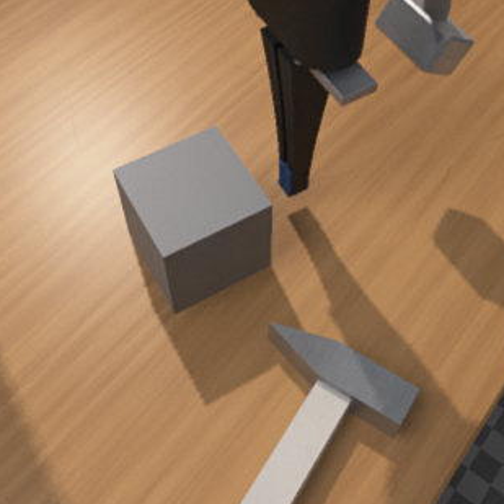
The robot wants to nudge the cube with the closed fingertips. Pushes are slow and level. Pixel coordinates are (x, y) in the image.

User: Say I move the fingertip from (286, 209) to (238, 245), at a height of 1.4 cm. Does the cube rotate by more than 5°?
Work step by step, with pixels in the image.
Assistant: In the image, it goes mostly left.
The center of mass is at (195, 219). Projected to the push's height, it's at (197, 235).
The push's line passes below the center of mass.
Pushing left, below the center of mass, turns it clockwise.
Answer: Yes
